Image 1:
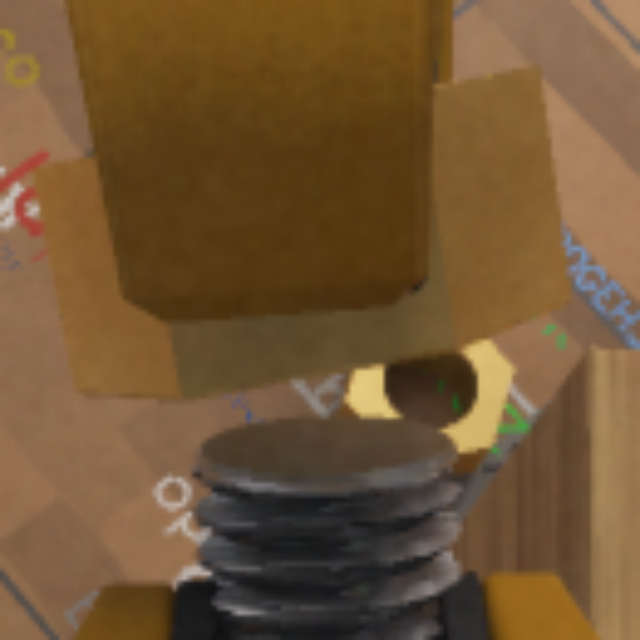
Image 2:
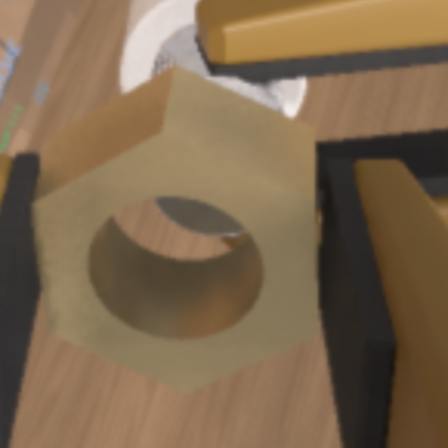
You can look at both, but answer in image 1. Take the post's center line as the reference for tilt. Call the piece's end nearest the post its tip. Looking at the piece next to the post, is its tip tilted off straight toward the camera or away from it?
Its tip is tilted off toward the camera.
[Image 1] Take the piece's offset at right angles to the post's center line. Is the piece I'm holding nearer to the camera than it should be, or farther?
It's farther than it should be.
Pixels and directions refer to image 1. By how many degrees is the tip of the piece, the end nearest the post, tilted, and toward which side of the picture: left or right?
8° to the right
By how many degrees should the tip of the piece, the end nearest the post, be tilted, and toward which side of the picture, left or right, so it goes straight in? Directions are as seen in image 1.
8° to the left
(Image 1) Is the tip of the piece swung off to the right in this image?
Yes.
